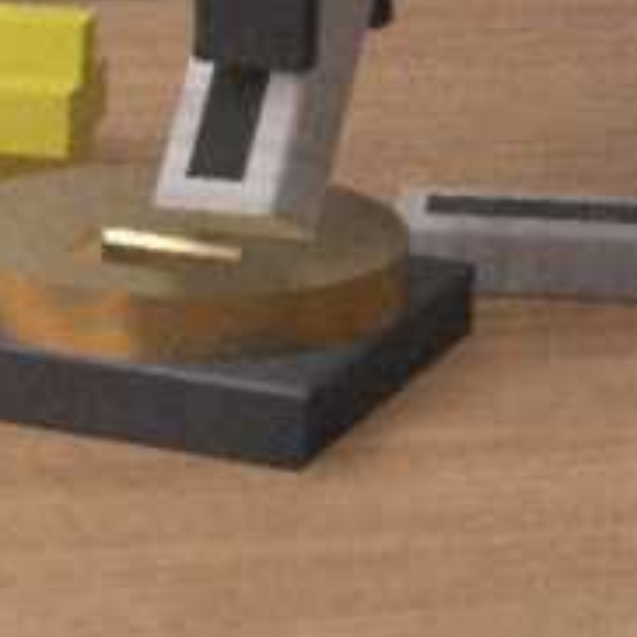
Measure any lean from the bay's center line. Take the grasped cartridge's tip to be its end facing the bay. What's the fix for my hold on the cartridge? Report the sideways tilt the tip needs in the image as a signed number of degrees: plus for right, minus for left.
12.7°
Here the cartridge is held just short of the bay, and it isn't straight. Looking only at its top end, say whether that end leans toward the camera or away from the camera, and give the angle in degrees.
Away from the camera, 27.1°
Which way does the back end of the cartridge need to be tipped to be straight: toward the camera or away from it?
The back end needs to be tipped toward the camera.
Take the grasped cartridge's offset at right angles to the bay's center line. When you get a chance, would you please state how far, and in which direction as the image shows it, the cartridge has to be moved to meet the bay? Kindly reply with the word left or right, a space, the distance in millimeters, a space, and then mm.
left 12 mm
